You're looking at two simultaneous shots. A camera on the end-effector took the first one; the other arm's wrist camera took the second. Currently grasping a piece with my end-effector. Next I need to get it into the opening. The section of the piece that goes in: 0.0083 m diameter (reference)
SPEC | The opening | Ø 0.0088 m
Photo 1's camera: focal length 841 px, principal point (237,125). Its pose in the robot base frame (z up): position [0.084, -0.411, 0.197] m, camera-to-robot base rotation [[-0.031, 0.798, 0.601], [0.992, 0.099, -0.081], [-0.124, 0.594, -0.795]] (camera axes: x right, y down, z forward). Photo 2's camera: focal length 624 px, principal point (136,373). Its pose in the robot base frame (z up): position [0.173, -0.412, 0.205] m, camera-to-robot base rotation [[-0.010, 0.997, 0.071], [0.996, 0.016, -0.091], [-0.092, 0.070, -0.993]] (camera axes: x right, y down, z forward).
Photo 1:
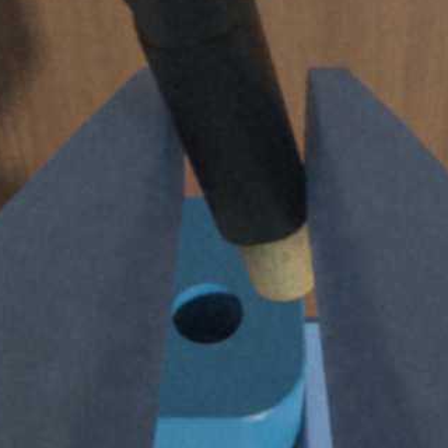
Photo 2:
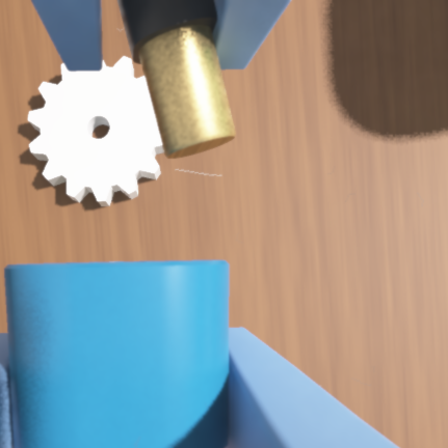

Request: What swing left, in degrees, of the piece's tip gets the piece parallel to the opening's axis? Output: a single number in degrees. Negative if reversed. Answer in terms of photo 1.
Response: +14
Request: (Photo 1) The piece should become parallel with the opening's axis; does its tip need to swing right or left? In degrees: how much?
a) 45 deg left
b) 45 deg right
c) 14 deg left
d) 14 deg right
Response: c
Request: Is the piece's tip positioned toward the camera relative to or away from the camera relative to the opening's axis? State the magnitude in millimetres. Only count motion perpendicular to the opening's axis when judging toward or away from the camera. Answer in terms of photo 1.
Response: Toward, 3.0 mm
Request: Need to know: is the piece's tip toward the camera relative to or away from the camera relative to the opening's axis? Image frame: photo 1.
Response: Toward
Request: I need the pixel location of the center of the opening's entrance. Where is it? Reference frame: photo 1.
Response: (207,313)
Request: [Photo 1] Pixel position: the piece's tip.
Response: (286,270)
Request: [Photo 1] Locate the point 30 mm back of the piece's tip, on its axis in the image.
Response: (213,62)
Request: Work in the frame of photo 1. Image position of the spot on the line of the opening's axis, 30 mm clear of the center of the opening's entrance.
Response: (199,137)
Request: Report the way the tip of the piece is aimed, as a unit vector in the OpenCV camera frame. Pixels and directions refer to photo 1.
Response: [0.25, 0.71, 0.65]
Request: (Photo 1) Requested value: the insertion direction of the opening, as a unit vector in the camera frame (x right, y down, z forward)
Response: [0.00, 0.73, 0.68]
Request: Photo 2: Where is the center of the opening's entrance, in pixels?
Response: (122,261)
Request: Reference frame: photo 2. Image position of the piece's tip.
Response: (200,147)
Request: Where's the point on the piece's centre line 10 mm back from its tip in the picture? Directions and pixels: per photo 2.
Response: (178,56)
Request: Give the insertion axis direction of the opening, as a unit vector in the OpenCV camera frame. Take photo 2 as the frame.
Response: [0.02, 0.98, 0.18]
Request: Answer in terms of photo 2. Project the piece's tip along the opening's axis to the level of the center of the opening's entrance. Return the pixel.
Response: (200,260)
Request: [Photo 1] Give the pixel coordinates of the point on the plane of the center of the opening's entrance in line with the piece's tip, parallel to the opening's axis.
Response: (282,334)
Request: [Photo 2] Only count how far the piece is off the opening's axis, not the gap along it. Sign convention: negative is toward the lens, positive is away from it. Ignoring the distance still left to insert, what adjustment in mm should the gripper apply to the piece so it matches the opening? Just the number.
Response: 2.4
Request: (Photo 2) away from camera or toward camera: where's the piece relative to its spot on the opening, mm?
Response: toward camera, 2.4 mm
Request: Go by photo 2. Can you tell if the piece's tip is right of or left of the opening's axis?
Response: Right
